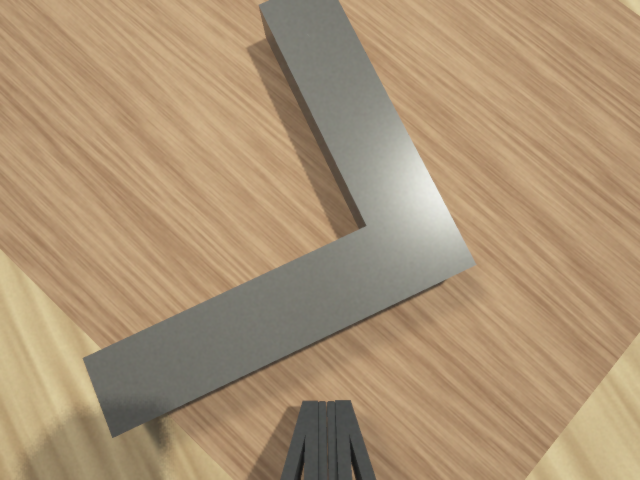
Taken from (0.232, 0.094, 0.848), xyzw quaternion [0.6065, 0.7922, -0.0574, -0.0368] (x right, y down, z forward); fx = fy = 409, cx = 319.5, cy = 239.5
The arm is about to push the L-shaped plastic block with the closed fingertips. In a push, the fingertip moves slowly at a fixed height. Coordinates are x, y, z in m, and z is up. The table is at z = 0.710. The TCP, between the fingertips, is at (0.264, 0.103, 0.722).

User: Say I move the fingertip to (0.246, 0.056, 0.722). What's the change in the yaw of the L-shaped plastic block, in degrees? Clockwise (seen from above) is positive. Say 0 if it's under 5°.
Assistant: 21

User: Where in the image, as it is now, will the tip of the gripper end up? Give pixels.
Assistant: (194, 307)

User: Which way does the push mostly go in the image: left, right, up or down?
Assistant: left

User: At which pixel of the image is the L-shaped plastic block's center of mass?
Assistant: (309, 223)

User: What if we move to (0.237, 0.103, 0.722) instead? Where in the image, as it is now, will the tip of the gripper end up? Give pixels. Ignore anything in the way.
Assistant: (349, 317)
